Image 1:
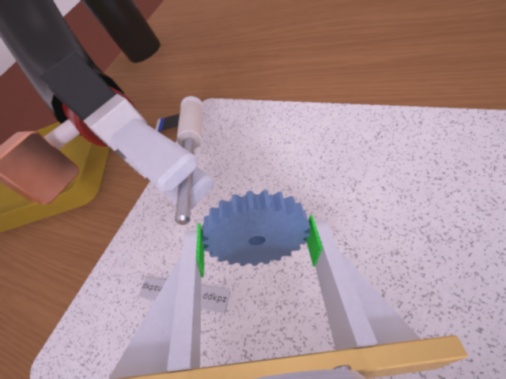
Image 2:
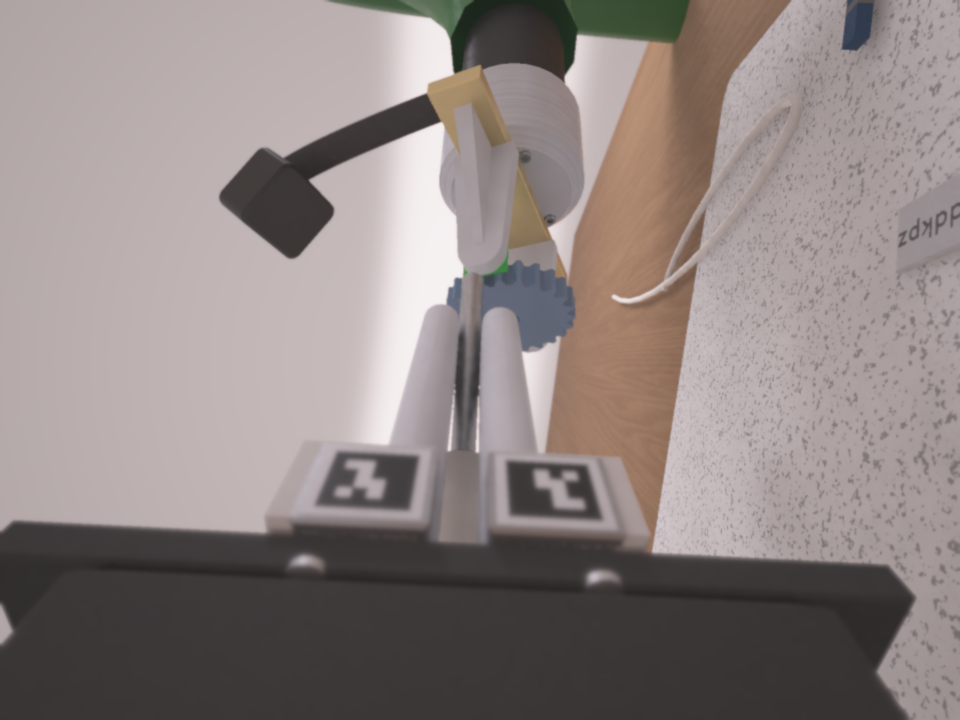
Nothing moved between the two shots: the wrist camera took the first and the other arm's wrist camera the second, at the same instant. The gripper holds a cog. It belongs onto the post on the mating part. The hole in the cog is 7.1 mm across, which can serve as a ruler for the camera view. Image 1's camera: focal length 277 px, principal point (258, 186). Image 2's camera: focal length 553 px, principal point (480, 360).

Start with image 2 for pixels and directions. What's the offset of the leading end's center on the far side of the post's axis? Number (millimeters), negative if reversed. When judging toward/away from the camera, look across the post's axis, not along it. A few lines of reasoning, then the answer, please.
Image 2: leading end at (509, 320), post at (473, 276)
Image 1: leading end at (254, 224), post at (182, 222)
Let g be the gap along the axis, d the offset away from image 2's camera, and s the offset to the right in image 2
s ≈ 12.0 mm
In image 2 it looks -14.0 mm out along the axis: 0.8 g - 0.6 d + 0.03 s = -14.0
In image 1 it looks 30.0 mm across the axis (right is positive): 0.83 d + 0.56 s = 30.0
Solving: g = 3.1 mm, d = 28.0 mm
=> 28.0
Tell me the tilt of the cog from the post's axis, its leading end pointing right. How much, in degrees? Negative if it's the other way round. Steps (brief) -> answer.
Leading end at (509, 320)
10 mm back along its center line: (510, 295)
If it were straight, that would be at (510, 295)
The difference has a component of 0.0 px right
At about 2.86 px/mm, that's 0.0 / 2.86 = 0.0 mm
Its rear end leans asin(0.0 / 10) = 0° that way
=> 0
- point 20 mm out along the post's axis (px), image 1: (178, 266)
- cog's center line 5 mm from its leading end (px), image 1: (256, 234)
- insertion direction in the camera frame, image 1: [-0.12, -0.73, 0.67]
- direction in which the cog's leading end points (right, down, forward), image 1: [-0.12, -0.73, 0.67]
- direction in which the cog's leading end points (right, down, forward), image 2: [-0.04, 0.88, -0.48]
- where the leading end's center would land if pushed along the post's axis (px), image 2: (509, 328)
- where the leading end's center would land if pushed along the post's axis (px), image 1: (254, 218)
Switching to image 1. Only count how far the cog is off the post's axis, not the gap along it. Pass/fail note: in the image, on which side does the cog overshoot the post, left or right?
Right
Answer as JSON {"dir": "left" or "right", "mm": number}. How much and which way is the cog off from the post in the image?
{"dir": "right", "mm": 30.5}
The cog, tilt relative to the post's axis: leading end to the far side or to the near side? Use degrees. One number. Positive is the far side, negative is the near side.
0
